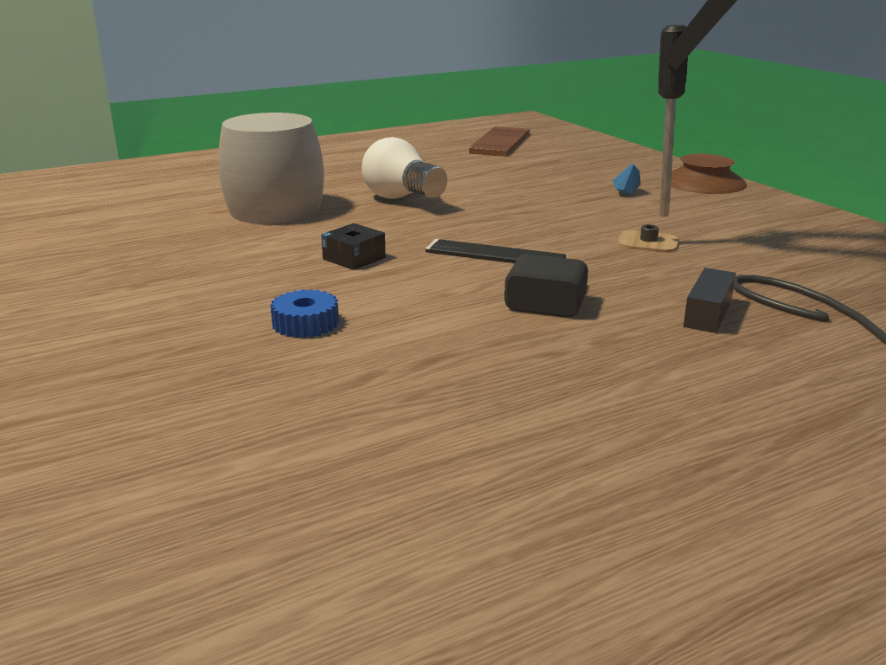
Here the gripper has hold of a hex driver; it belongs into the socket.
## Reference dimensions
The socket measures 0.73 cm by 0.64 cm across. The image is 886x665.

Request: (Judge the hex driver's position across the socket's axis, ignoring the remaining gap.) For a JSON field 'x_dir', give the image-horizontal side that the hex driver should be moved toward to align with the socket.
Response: left
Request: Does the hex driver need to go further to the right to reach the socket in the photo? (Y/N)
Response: N
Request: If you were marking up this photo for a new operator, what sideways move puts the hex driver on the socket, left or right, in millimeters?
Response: Left, 8.7 mm
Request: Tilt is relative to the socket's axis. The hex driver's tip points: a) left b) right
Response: b
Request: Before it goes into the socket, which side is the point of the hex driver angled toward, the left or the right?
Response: It's angled toward the right.
